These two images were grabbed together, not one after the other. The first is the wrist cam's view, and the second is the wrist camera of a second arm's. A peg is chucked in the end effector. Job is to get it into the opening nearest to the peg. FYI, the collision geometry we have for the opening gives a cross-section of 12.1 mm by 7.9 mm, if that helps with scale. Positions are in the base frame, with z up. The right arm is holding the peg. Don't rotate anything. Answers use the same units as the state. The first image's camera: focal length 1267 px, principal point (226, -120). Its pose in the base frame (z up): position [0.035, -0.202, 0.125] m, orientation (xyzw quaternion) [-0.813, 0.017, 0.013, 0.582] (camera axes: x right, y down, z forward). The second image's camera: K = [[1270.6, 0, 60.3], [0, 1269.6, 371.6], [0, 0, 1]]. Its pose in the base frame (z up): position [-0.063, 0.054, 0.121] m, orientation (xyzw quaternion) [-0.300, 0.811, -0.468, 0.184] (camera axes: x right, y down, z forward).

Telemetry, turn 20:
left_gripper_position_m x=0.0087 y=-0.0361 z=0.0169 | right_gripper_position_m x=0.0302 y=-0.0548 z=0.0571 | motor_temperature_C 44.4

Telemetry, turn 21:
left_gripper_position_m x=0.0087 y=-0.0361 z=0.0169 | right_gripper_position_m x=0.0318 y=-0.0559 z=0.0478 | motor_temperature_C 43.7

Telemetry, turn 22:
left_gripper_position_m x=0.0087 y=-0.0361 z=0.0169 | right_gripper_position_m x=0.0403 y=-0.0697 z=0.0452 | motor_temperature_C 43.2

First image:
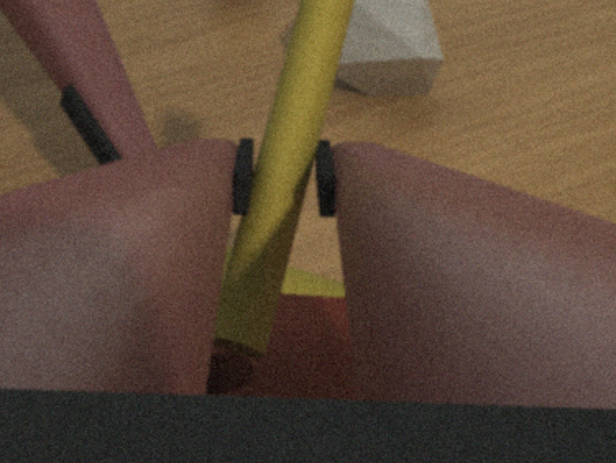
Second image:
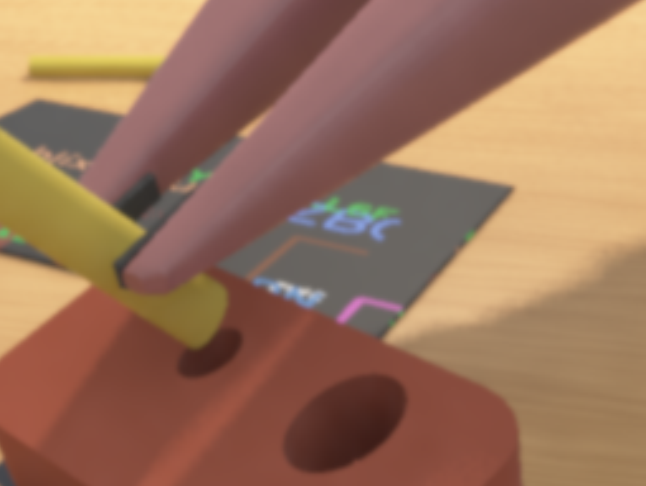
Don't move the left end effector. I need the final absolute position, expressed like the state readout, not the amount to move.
x=0.0087 y=-0.0361 z=0.0169
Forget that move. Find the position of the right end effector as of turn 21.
x=0.0318 y=-0.0559 z=0.0478
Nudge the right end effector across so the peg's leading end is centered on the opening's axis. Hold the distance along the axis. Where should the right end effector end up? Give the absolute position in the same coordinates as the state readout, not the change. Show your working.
Now at x=0.0403 y=-0.0697 z=0.0452
Move by x=-0.0019 y=0.0031 z=-0.0010
x: 0.0403 - 0.0019 = 0.0384
y: -0.0697 + 0.0031 = -0.0666
z: 0.0452 - 0.0010 = 0.0442
Answer: x=0.0384 y=-0.0666 z=0.0442
